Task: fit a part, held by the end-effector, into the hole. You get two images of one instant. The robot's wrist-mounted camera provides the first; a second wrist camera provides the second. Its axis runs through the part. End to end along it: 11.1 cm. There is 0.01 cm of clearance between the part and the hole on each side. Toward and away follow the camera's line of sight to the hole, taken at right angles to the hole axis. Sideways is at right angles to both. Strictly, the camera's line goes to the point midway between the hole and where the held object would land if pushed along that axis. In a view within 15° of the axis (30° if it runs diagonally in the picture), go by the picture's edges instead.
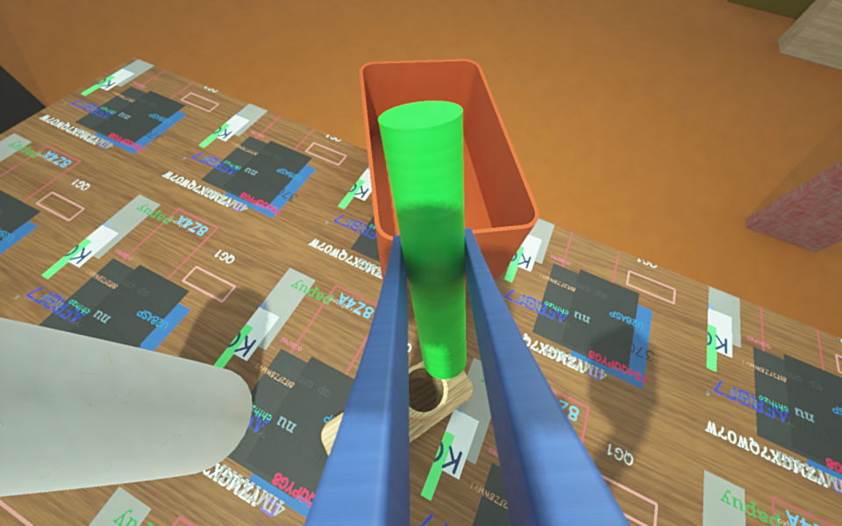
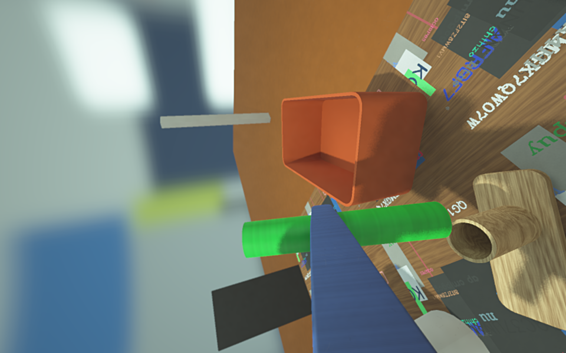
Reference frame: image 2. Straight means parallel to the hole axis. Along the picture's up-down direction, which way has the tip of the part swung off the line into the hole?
Downward
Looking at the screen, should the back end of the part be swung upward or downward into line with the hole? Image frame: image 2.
downward
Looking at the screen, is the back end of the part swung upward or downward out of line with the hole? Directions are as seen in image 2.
upward
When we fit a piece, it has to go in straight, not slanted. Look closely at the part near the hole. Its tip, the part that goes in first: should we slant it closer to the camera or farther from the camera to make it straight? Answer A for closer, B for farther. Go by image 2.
B
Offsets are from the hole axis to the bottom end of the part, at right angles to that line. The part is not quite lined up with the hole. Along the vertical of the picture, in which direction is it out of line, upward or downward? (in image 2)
Upward
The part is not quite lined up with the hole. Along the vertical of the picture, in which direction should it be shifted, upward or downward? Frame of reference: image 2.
Downward
